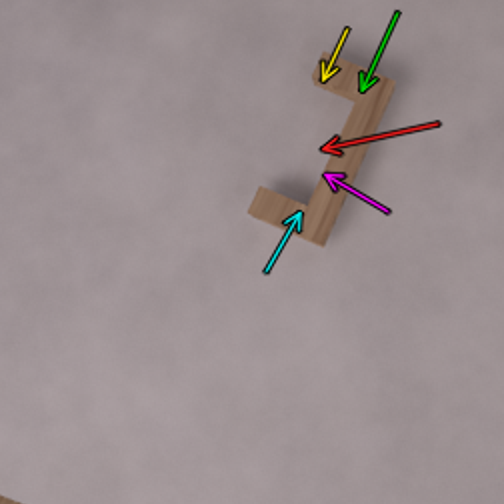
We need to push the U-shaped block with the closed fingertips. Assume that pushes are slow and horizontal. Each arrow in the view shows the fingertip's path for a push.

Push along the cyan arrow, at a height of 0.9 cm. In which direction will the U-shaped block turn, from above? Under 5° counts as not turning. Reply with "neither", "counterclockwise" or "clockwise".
neither
